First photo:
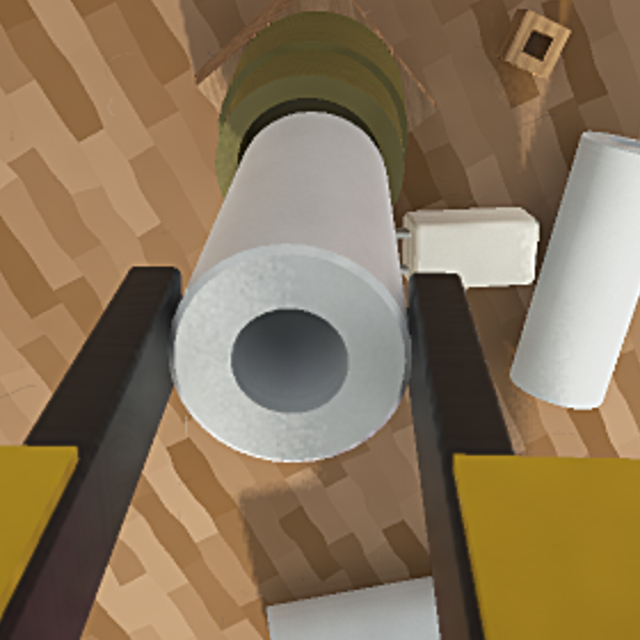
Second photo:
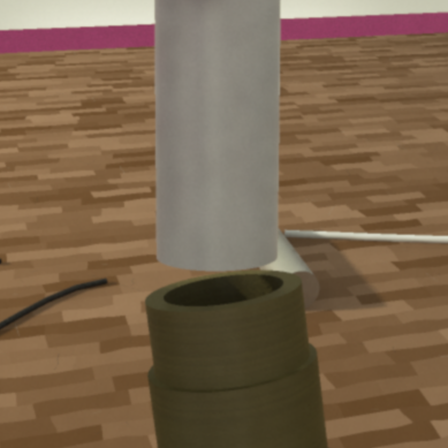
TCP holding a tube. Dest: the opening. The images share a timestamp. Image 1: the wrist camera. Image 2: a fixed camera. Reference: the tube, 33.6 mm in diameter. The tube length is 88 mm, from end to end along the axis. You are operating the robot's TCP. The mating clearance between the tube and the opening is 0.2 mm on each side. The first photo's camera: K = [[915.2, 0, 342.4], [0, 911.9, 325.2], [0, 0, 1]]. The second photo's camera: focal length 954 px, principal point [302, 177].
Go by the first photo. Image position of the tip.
[312, 186]
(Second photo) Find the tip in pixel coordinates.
[217, 256]
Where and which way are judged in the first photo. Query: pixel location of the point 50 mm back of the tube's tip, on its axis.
[302, 264]
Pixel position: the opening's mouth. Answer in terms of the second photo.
[223, 289]
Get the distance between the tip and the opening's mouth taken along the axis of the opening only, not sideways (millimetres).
9.9 mm
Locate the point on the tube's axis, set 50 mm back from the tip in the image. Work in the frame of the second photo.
[217, 75]
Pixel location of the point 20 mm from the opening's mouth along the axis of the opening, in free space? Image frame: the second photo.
[214, 219]
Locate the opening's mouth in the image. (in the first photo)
[309, 168]
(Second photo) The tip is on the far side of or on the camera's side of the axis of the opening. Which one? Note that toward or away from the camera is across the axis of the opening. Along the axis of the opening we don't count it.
camera's side
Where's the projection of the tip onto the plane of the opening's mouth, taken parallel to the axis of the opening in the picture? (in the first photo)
[314, 170]
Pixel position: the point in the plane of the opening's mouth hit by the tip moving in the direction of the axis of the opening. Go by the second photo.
[221, 290]
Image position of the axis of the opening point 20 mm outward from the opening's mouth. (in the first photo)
[305, 204]
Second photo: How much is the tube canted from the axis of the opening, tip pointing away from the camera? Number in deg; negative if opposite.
+2
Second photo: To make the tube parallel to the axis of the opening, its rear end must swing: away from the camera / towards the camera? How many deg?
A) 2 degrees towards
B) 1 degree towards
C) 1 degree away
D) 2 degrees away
D
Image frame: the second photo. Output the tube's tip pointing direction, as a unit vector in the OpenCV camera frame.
[-0.02, 0.99, 0.15]
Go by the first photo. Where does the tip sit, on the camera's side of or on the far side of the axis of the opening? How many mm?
far side, 0.2 mm
